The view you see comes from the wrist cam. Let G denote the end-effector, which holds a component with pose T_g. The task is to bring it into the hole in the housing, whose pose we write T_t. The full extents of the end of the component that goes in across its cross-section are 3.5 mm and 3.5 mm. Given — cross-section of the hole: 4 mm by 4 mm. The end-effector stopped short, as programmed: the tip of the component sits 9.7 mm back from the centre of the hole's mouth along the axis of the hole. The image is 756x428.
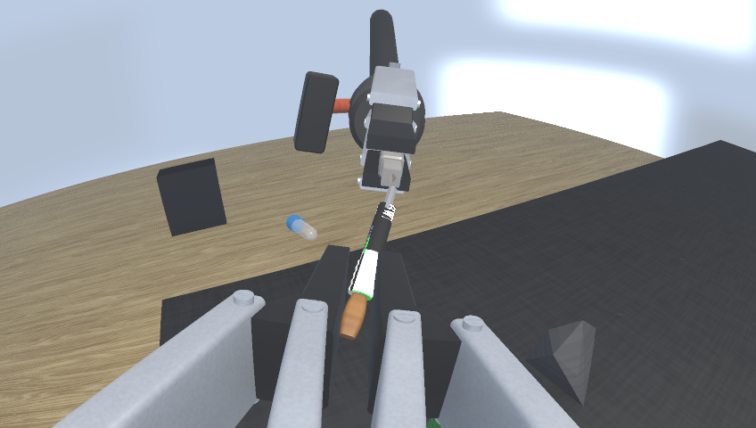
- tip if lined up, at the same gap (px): (391, 187)
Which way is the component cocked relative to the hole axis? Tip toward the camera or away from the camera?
toward
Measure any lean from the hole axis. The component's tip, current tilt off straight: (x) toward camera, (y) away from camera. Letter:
x
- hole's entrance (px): (391, 178)
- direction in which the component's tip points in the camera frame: [0.22, -0.67, 0.71]
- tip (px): (392, 189)
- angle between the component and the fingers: 30 degrees
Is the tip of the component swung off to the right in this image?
Yes.
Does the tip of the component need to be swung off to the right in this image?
No.
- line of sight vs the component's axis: 40 degrees
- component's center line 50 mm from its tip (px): (363, 283)
